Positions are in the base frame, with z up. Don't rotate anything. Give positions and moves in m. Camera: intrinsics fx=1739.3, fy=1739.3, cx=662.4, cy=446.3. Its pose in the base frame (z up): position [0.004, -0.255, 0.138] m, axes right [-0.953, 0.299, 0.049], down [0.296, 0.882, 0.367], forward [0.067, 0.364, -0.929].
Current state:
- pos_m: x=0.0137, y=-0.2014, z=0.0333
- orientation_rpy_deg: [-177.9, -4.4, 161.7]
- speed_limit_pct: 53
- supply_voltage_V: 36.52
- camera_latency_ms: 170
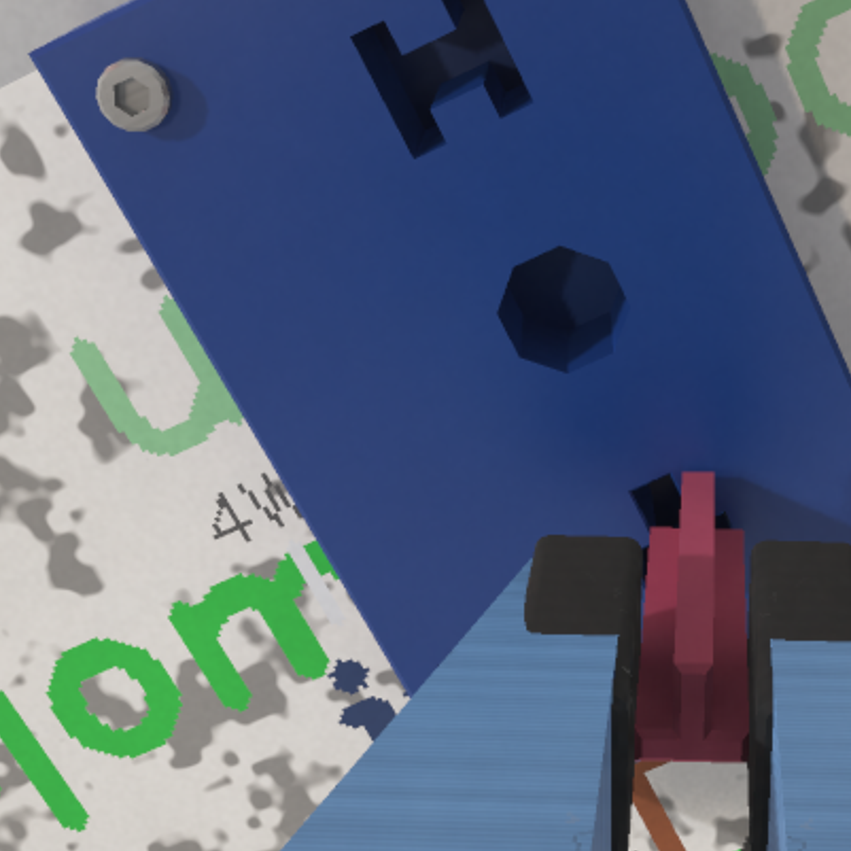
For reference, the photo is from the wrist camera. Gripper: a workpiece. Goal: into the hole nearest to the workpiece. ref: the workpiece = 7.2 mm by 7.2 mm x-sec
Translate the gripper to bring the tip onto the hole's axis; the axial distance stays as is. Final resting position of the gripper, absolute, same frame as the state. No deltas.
x=0.0159, y=-0.2006, z=0.0333
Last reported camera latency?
170 ms
